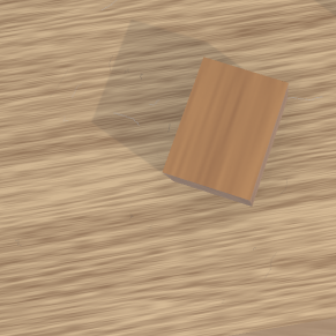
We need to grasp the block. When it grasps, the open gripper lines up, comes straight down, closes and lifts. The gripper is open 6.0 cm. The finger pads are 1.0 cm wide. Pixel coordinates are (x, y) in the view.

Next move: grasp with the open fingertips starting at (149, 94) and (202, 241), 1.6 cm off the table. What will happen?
It slips out as the fingers close.
